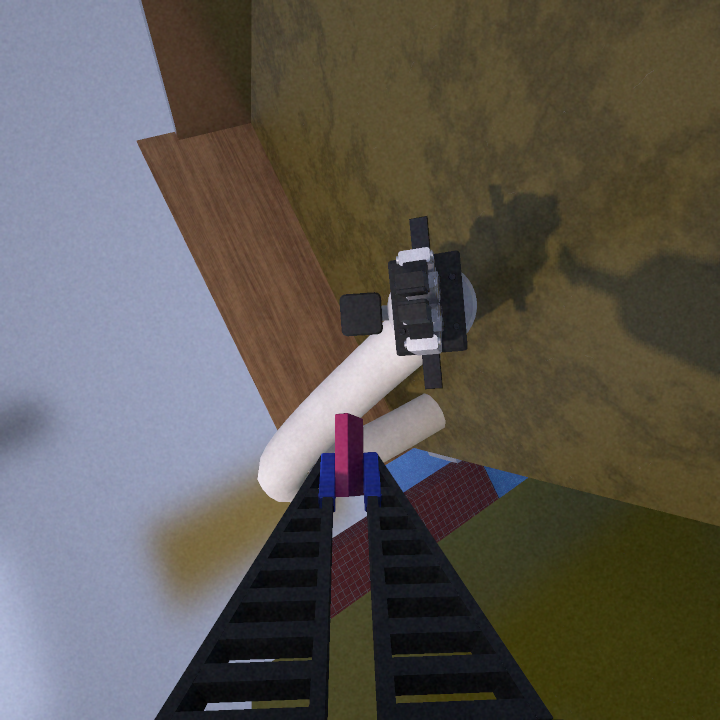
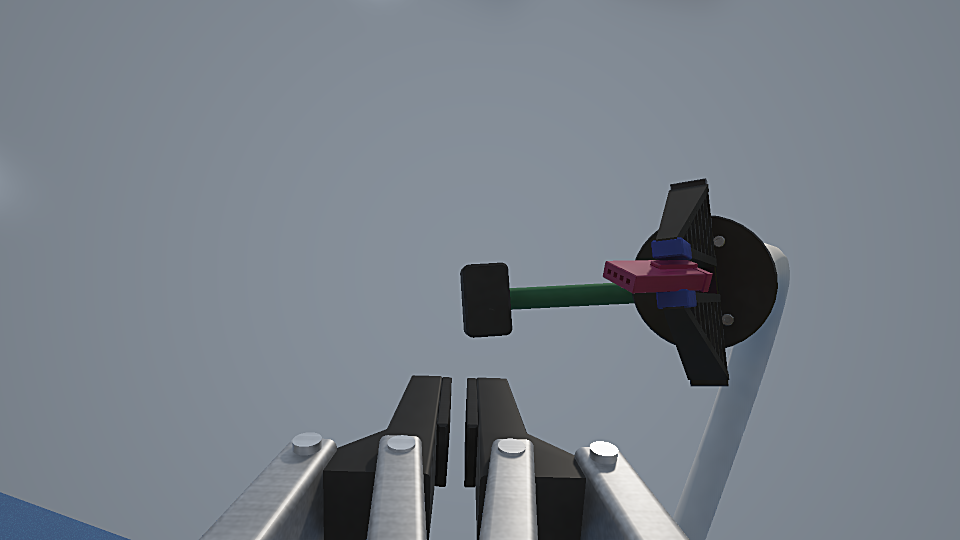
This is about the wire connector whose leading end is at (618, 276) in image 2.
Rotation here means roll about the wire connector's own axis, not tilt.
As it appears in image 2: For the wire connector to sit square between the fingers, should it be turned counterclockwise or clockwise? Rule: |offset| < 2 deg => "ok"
counterclockwise
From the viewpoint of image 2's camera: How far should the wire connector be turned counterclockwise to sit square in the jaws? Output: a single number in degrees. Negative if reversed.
25
